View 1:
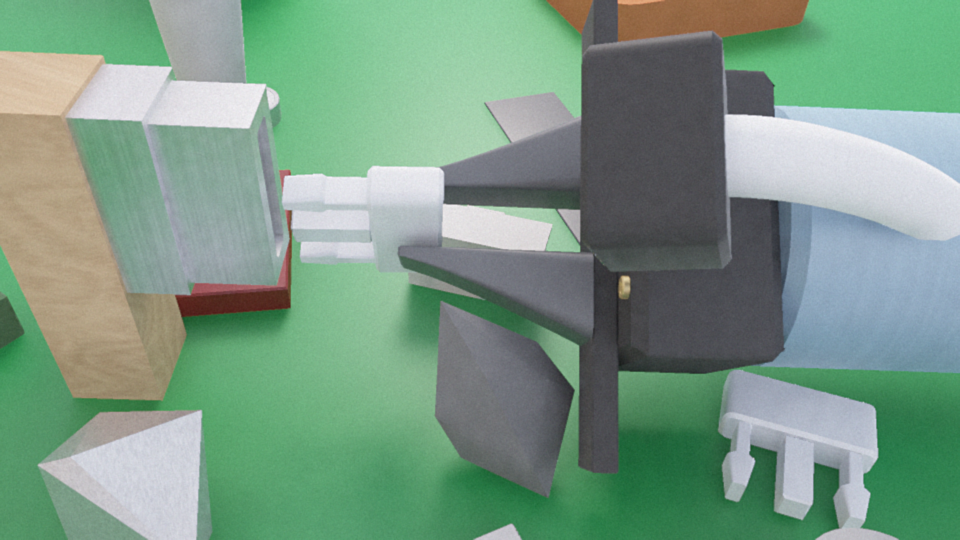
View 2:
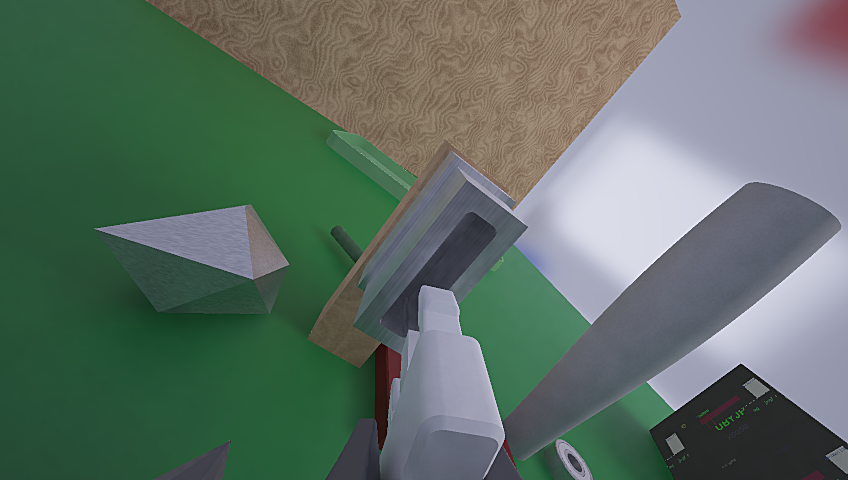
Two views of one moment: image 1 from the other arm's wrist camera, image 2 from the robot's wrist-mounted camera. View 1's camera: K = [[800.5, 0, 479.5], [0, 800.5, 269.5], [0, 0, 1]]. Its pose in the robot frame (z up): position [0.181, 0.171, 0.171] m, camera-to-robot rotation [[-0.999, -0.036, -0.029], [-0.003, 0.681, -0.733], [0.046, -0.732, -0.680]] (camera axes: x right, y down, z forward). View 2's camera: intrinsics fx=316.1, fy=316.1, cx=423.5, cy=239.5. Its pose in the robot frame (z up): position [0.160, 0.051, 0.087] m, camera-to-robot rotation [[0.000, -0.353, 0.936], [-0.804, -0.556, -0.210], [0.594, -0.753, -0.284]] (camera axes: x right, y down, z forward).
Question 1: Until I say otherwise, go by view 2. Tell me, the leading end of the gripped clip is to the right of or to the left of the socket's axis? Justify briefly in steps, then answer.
Leading end at [420, 342], socket at [435, 279]
Gap along the axis ≈ 2.2 mm
Pushed straight in, it lands at [420, 336]
Its miss has a component of 15.9 px left
Scale that way ≈ 4.33 px/mm
Offset = 15.9 / 4.33 = 3.7 mm
Answer: left
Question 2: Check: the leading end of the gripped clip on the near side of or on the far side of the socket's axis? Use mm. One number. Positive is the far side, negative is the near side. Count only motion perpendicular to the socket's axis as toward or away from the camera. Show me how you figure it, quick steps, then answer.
View 2: leading end at [420, 342], socket at [435, 279]
View 1: leading end at [294, 222], socket at [271, 190]
Let g be the gap along the axis, d the offset away from view 2's camera, and s the offset to the right in view 2
s ≈ -3.7 mm
In view 2 it looks 14.3 mm out along the axis: 0.47 g + 0.88 d + 0.05 s = 14.3
In view 1 it looks 5.3 mm out along the axis: 0.97 g + 0.22 d + 0.06 s = 5.3
Solving: g = 2.2 mm, d = 15.3 mm
Answer: 15.3
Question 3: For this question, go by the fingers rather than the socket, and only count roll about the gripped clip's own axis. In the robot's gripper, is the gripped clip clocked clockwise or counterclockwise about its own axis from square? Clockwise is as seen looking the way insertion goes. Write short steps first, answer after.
Across its leading end, its midline runs from [405, 339] to [434, 345]
Square in the fingers, that would run from [404, 343] to [435, 342]
So it's rolled about 15° clockwise
Answer: clockwise
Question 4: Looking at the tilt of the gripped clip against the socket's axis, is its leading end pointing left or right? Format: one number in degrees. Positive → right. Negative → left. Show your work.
Leading end at [420, 342]
20 mm back along its center line: [422, 419]
If it were straight, that would be at [418, 418]
The difference has a component of 3.3 px right
At about 5.74 px/mm, that's 3.3 / 5.74 = 0.6 mm
Its rear end leans asin(0.6 / 20) = 2° that way, so its leading end points left
Answer: -2
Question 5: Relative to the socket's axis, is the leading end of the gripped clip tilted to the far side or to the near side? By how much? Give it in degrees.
near side, 1°
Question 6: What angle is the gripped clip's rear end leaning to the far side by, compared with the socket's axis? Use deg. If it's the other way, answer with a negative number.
1
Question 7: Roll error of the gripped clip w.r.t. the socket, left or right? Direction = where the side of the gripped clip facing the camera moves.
left
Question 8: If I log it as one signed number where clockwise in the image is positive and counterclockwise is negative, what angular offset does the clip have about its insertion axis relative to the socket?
-21°
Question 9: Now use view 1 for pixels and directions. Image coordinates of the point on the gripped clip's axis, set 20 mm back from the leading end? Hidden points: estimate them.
[378, 223]
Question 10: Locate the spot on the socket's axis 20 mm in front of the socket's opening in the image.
[362, 193]
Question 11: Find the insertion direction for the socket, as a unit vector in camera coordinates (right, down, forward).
[-1.00, -0.04, -0.03]
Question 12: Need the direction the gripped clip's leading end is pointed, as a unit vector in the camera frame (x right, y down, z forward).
[-1.00, -0.01, -0.05]
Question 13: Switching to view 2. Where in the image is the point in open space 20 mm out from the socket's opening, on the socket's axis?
[439, 337]
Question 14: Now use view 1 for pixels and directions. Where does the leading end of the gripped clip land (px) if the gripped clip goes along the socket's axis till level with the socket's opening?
[284, 221]
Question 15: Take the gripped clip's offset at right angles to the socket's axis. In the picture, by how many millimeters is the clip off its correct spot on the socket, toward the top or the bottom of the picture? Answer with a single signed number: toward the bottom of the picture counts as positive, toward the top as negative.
+7.1 mm
